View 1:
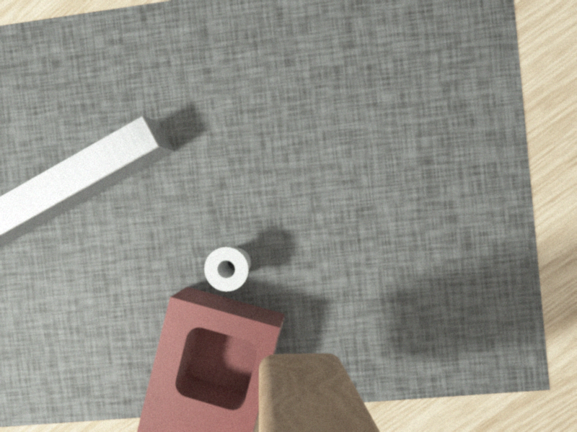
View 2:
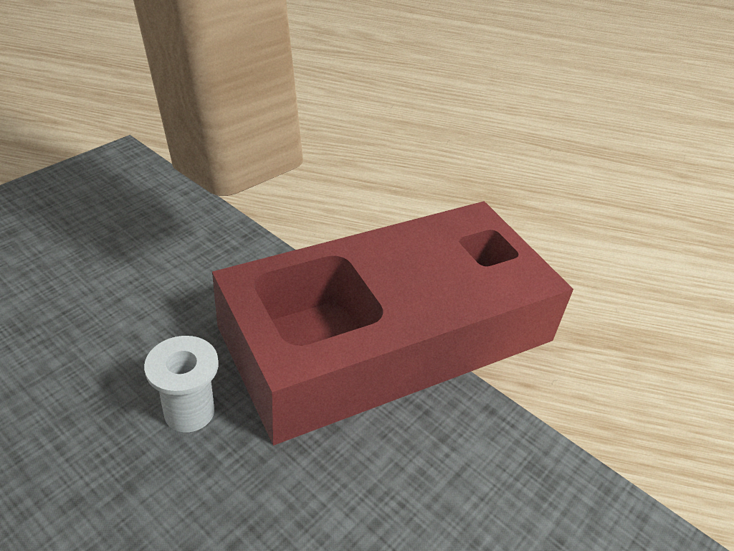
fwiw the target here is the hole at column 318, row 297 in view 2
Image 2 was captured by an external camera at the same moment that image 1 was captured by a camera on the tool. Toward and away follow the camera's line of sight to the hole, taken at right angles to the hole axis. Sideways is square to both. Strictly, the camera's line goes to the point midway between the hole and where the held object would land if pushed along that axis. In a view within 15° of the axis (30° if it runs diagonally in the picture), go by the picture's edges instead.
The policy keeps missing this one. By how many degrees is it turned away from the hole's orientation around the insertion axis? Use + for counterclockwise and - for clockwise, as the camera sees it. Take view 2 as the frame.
15°
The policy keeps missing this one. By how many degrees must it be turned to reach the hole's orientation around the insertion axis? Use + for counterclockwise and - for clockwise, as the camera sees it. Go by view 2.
-15°
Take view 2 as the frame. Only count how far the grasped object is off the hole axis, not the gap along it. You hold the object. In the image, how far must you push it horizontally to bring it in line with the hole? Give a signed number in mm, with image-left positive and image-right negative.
-27 mm
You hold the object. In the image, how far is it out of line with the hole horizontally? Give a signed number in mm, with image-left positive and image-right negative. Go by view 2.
+27 mm
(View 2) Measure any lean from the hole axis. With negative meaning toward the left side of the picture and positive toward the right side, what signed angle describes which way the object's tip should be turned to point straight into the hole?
-6°
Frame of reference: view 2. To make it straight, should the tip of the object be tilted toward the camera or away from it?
The tip should be tilted 6° away from the camera.
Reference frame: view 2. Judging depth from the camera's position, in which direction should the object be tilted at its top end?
Toward the camera's position
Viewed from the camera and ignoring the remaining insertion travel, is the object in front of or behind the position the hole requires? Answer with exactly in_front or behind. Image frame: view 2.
behind
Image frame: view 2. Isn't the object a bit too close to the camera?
No
